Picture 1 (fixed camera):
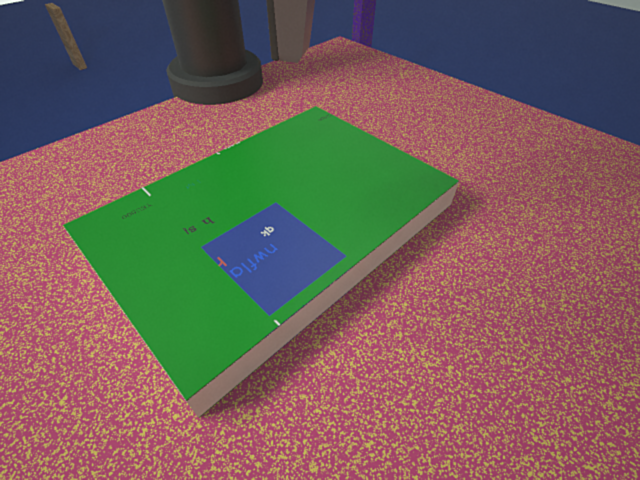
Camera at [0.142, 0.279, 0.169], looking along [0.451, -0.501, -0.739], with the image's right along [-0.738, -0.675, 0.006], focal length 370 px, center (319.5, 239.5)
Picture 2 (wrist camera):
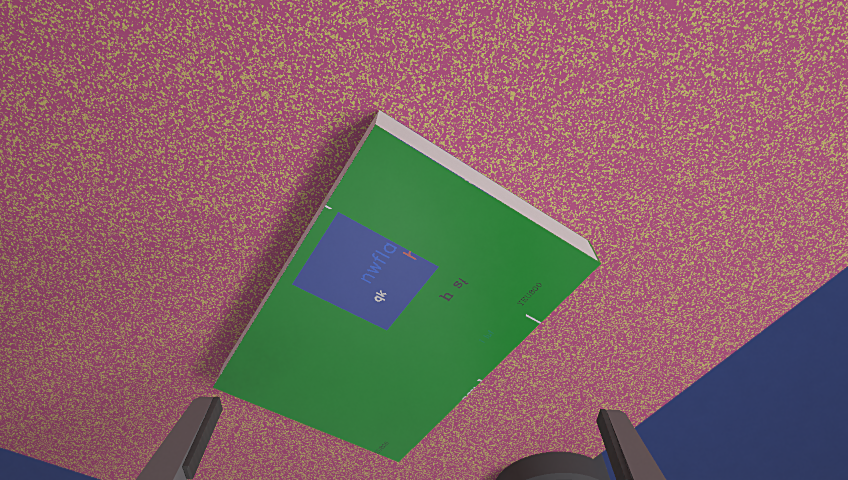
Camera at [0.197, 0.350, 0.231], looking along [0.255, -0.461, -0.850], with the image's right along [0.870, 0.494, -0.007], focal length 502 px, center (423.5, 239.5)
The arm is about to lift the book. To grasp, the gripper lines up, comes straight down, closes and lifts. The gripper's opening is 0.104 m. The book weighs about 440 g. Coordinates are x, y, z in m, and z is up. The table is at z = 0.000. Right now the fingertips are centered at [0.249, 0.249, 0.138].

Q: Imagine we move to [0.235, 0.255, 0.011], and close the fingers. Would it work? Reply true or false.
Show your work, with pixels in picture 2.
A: Open fingertips: [288, 171] and [506, 179]
Their height above the table: 0.011 m
Way in: clear.
The fingers overlap it by 0.011 m from their tips.
They meet a corner or a slope.
That's too steep for friction to hold.
Answer: false
